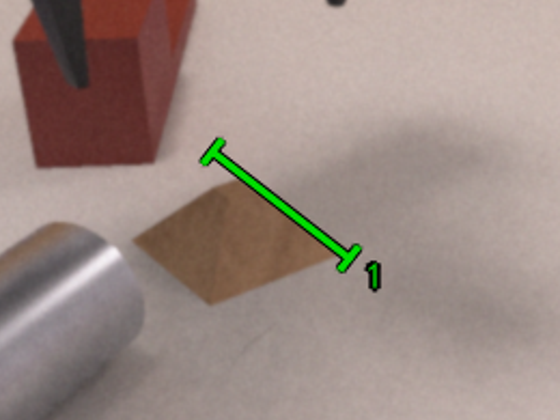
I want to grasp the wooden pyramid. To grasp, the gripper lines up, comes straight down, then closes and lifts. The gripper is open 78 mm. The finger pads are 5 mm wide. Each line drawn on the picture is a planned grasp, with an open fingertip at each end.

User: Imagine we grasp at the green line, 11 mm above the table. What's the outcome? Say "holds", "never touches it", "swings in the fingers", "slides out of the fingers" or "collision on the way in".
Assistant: slides out of the fingers
